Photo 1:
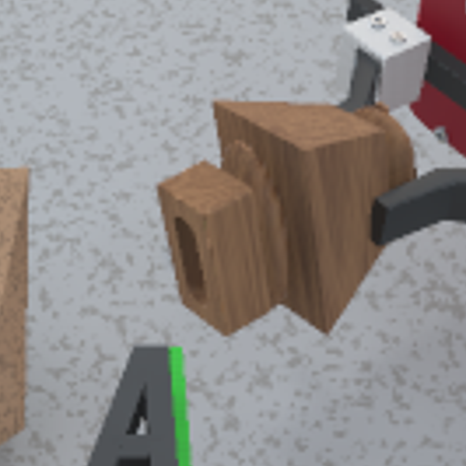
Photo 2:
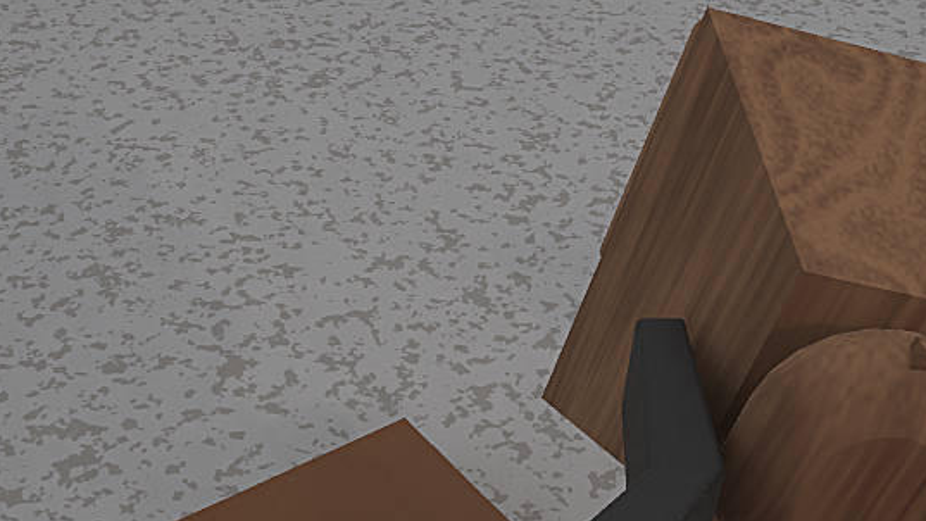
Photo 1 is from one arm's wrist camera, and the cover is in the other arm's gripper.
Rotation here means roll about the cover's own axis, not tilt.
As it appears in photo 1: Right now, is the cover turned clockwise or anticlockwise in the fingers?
anticlockwise

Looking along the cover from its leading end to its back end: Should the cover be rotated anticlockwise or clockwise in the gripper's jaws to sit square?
clockwise

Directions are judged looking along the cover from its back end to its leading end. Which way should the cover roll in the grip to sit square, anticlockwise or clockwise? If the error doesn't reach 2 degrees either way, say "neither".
anticlockwise

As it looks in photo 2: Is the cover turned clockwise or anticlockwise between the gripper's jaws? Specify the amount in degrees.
clockwise, 14.2 degrees

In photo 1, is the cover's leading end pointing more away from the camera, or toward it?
toward
